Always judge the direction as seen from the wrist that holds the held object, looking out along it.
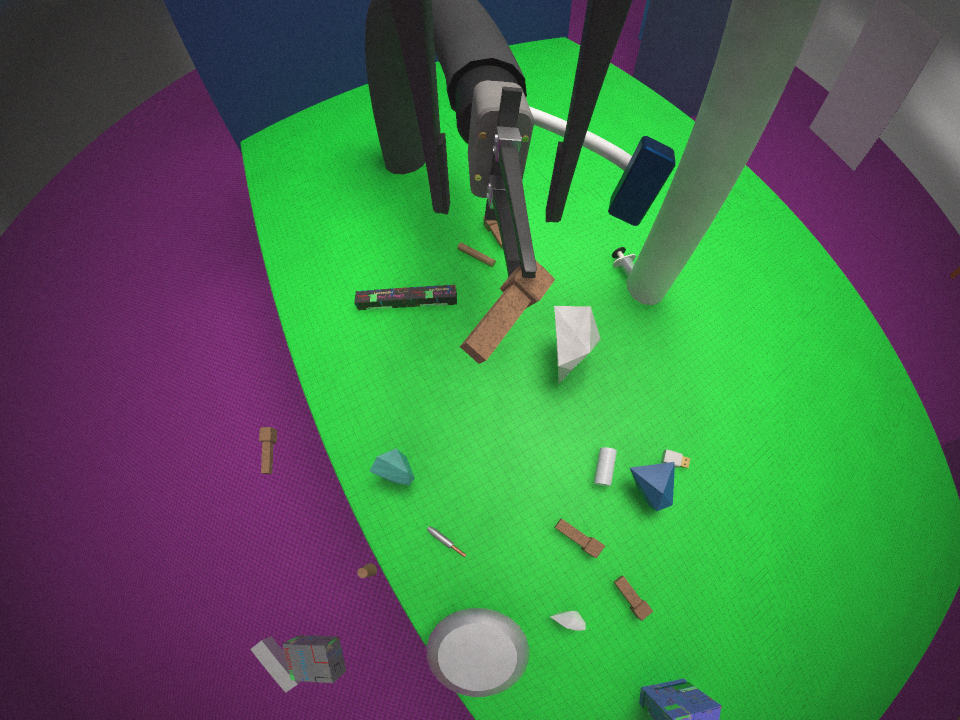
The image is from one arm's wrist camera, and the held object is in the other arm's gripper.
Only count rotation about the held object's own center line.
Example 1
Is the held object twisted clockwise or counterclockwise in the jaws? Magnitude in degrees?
Counterclockwise, 24°
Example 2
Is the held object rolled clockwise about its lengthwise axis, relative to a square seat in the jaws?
No
